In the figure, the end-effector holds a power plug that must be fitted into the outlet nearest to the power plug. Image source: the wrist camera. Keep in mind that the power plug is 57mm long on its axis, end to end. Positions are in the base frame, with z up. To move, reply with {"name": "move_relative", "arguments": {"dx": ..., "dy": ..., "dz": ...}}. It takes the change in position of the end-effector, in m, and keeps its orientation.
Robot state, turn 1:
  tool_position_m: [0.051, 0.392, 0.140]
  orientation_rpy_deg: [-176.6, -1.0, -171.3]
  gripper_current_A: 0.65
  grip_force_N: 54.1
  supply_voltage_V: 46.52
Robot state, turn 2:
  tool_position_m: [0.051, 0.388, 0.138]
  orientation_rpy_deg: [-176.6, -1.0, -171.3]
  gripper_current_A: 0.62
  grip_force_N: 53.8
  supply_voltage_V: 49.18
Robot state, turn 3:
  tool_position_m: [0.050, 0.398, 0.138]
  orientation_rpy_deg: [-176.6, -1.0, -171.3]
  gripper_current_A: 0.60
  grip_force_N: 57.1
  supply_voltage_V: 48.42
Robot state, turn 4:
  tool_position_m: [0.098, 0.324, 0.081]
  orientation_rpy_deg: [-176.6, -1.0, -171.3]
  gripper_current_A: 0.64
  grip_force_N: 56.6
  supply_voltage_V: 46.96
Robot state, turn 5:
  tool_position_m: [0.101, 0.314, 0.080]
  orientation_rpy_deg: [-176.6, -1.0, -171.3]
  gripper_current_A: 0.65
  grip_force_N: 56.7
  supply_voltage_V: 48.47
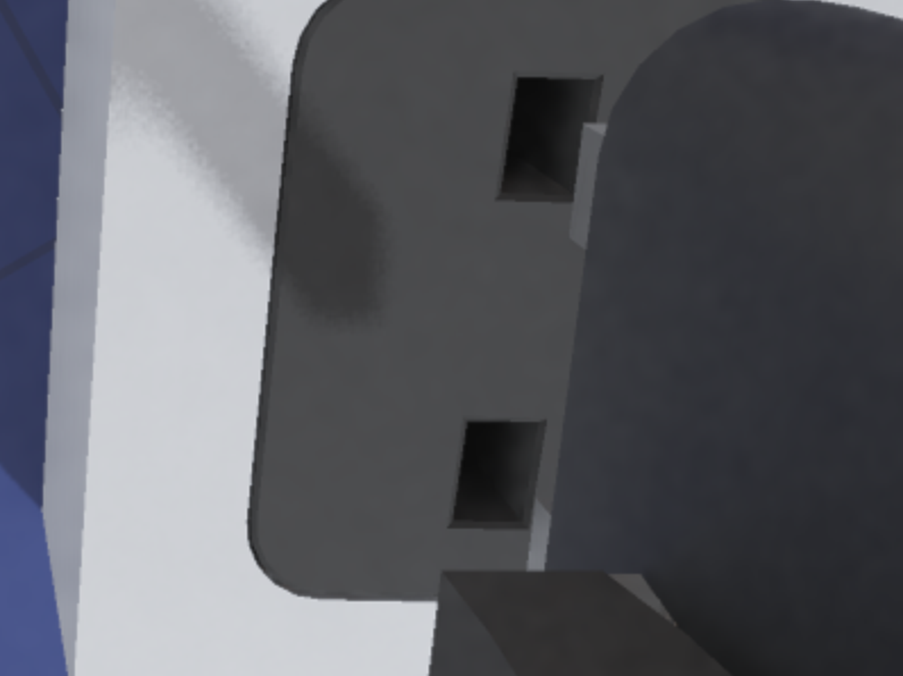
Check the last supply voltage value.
48.47 V
